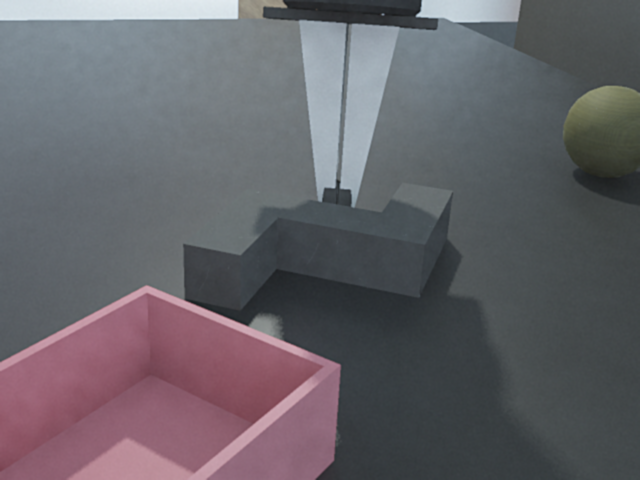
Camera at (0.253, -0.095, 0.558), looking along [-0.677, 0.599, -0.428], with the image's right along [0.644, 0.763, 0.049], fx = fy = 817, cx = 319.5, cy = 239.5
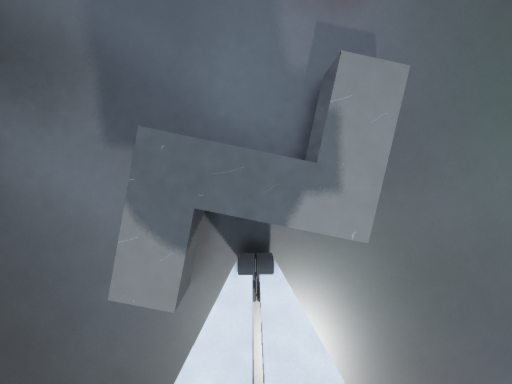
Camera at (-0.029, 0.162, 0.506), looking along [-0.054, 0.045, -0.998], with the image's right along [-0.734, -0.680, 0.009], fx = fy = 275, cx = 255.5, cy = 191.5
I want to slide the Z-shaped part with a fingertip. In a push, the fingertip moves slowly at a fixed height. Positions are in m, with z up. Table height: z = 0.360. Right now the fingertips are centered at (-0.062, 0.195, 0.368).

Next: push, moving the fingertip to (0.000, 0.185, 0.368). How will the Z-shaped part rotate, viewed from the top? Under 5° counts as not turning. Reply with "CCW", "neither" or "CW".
CW

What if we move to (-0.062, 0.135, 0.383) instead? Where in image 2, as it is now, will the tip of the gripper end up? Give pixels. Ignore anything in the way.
(346, 178)

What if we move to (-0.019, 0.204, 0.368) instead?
(182, 220)
